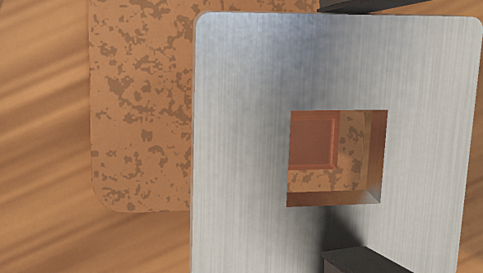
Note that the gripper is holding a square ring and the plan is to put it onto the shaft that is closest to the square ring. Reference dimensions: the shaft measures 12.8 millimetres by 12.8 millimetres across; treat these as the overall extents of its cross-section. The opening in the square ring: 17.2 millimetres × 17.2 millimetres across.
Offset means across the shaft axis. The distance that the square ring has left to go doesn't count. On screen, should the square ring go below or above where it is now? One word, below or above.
below
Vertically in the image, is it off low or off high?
High
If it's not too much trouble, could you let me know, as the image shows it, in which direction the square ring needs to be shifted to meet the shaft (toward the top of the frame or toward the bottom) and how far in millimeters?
Toward the bottom of the frame, 1.4 mm
